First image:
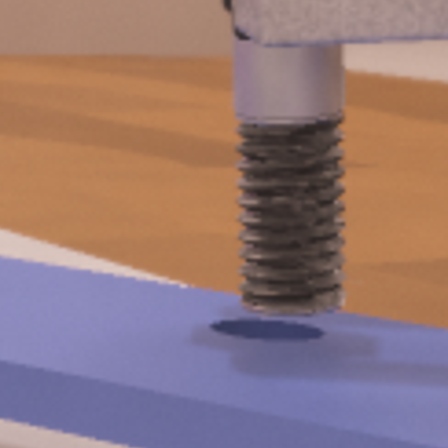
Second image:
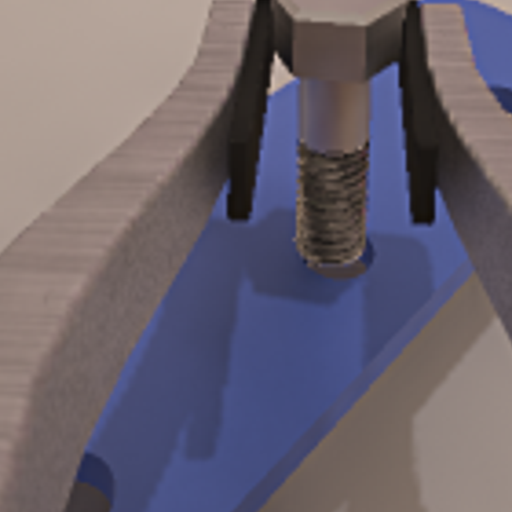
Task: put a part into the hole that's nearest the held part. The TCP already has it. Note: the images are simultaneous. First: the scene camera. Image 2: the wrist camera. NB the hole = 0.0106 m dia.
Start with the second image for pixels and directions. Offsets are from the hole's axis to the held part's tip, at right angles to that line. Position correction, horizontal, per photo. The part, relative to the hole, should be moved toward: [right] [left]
Right

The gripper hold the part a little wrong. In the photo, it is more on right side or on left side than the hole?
Left side

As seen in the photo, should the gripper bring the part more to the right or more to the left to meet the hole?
It should bring it more to the right.

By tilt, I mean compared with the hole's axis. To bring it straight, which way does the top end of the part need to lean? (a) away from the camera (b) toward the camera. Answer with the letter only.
b

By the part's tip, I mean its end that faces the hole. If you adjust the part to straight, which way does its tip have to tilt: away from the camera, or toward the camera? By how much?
Away from the camera, 5 degrees

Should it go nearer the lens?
No

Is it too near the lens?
Yes

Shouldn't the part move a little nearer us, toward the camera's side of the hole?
No

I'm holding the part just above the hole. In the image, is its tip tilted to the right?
Yes

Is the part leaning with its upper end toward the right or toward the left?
Its upper end is leaning toward the left.
